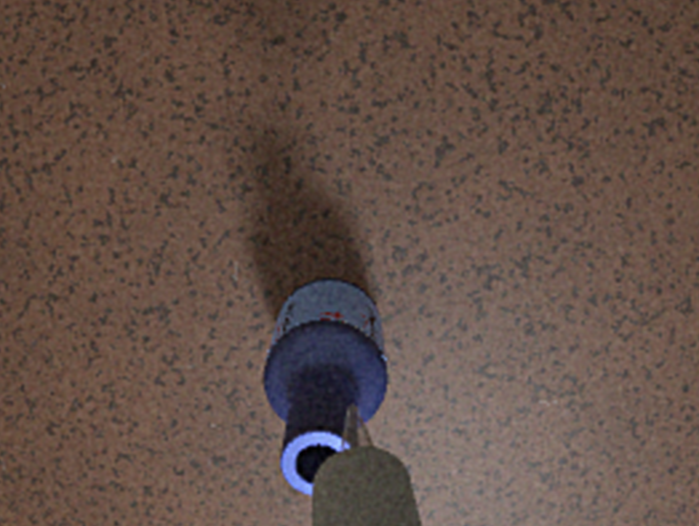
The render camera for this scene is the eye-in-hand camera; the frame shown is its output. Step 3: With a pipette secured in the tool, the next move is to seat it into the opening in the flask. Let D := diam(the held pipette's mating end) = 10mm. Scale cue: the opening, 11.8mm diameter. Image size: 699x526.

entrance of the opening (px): x=319, y=465
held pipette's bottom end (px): x=352, y=408
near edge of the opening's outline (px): x=319, y=443
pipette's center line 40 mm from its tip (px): x=365, y=514
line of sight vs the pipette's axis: 26°
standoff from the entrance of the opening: 0.2 mm
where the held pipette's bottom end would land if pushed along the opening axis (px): x=352, y=408
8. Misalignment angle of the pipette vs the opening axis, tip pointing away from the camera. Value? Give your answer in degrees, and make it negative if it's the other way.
3
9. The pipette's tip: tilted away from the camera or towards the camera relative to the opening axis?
away
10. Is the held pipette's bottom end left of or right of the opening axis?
right
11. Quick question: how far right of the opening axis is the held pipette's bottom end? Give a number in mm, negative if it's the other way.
7.1
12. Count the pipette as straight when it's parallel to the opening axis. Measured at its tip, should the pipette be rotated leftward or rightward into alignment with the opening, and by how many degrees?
Rightward, 3°
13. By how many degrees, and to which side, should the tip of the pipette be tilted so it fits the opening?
3° to the right
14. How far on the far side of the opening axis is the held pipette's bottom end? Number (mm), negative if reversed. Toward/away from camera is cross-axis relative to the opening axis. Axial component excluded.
-15.4
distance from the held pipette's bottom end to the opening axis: 17.0 mm
